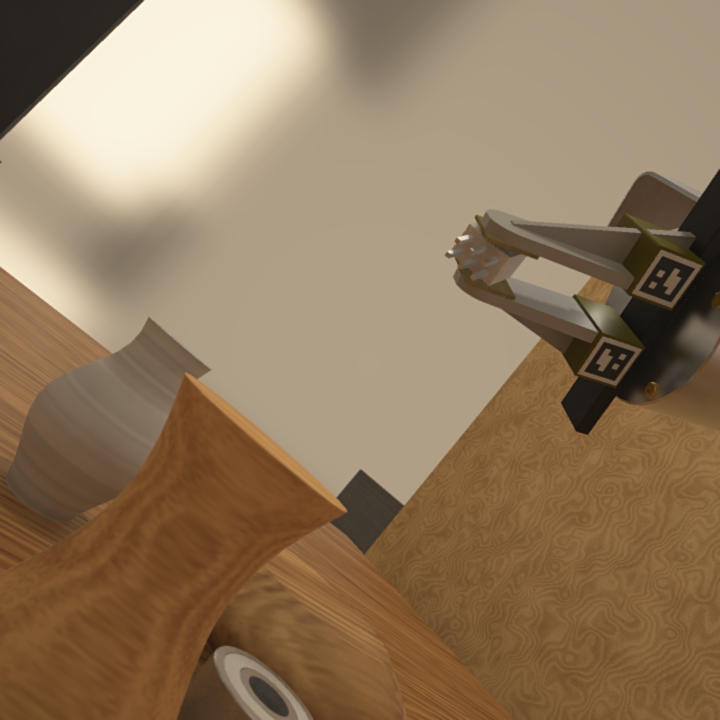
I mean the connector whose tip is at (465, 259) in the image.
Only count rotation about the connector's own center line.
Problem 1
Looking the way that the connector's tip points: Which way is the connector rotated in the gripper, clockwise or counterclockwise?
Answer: counterclockwise
